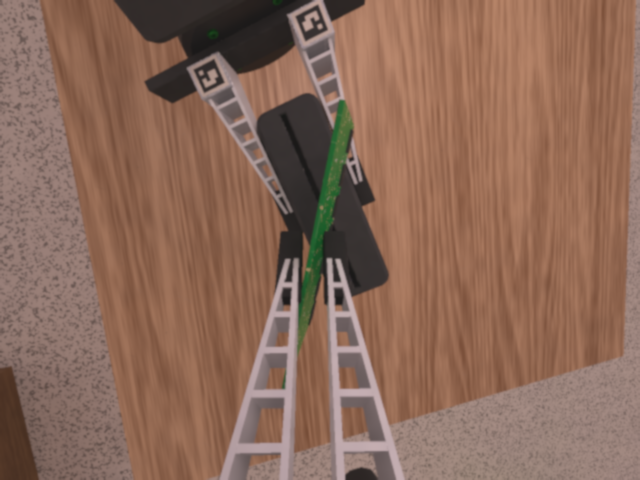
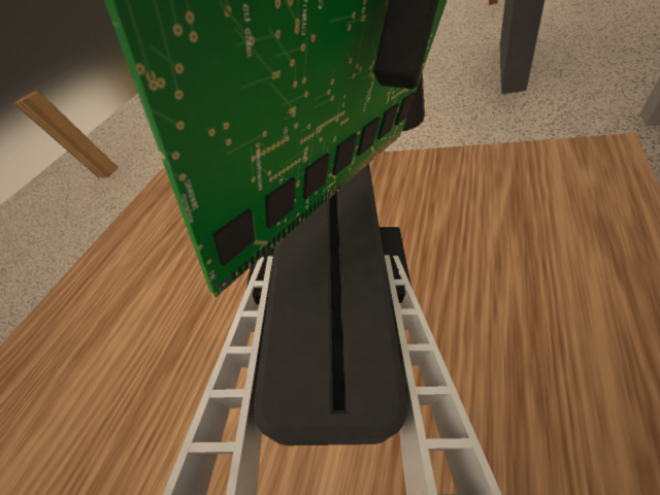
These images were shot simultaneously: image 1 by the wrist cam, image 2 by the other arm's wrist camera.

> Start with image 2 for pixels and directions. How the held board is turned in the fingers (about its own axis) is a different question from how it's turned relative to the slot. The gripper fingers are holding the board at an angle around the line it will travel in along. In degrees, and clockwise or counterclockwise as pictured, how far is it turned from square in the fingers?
11 degrees, clockwise
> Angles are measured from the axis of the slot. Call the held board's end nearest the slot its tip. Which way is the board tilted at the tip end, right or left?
Left
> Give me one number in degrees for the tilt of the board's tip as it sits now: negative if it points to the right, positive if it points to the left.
+8°
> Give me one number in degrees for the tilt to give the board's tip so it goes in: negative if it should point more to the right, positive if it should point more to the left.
-8°
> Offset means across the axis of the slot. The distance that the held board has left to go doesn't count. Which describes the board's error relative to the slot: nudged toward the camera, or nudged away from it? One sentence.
It's nudged away from the camera.
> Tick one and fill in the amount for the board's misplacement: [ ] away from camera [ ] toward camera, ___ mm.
Away from camera, 11.5 mm
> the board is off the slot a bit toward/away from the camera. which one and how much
away, 11.5 mm
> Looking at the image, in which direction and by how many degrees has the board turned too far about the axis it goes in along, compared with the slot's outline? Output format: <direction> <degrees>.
clockwise 35
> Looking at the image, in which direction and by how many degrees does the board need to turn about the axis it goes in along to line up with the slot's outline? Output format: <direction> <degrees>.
counterclockwise 35
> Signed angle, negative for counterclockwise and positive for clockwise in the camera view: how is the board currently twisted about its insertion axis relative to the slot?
35°
